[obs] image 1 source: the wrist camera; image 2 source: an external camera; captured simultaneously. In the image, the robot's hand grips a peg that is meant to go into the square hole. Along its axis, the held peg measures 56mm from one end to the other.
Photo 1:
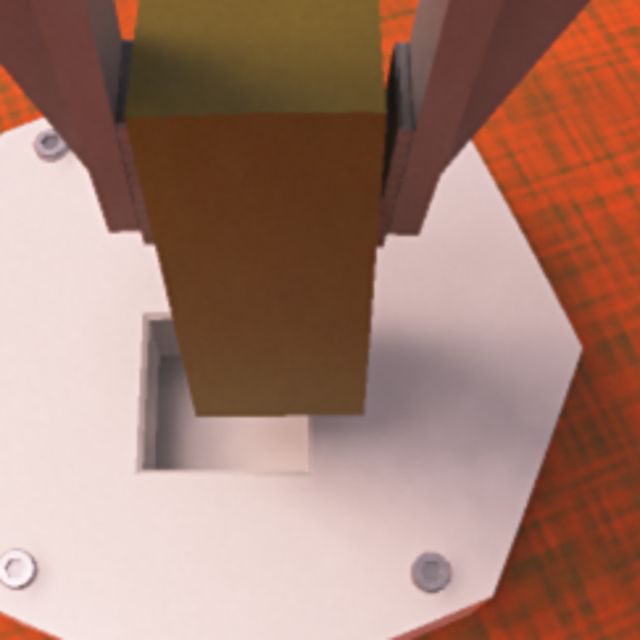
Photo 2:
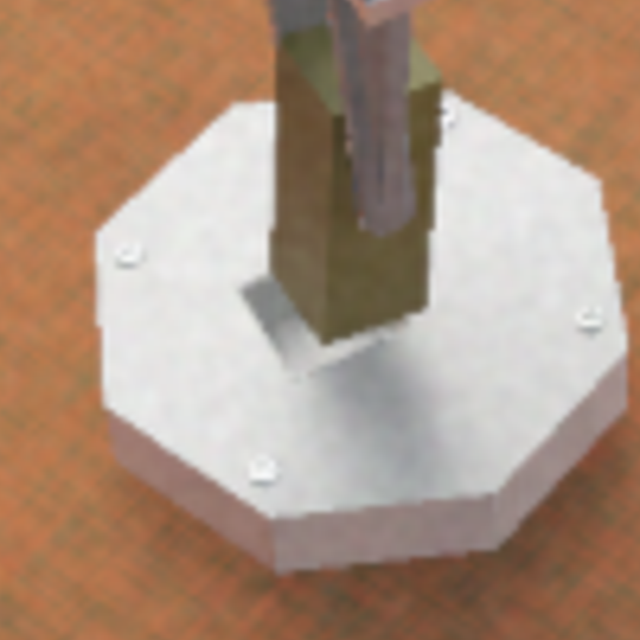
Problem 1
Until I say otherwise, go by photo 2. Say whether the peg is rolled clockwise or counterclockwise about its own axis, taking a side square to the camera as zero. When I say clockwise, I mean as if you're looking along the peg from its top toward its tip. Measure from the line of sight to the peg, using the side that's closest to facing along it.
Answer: Counterclockwise
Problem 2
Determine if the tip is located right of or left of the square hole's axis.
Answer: Right
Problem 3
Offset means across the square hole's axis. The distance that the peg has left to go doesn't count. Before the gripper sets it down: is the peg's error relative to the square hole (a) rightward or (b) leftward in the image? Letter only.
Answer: a
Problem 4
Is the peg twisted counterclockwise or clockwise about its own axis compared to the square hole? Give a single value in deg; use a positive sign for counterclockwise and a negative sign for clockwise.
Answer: 0
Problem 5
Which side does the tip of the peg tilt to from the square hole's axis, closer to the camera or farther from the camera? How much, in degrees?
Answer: Closer, 5 degrees
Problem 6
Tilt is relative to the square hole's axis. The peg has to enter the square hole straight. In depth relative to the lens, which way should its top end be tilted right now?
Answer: Toward the lens
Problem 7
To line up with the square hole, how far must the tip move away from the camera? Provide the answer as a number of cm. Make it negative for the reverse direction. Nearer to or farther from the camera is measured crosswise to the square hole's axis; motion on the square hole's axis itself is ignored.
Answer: 0.6
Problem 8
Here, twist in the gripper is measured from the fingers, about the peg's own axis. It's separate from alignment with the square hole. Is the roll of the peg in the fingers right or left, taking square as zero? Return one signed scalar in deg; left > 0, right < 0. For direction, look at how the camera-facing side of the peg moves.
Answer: 0
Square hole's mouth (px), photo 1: (226, 391)
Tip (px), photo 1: (280, 343)
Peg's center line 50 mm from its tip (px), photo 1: (260, 70)
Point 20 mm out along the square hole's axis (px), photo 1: (218, 335)
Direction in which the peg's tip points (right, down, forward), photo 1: [0.05, 0.34, 0.94]
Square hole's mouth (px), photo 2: (321, 306)
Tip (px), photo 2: (347, 289)
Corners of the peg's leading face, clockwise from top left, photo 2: (268, 269), (372, 232), (427, 309), (322, 348)
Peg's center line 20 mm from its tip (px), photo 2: (352, 209)
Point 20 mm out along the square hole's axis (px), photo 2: (314, 237)
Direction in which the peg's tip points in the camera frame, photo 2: [-0.04, 0.77, 0.64]
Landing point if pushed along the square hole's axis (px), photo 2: (351, 330)
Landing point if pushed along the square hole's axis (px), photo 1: (280, 375)
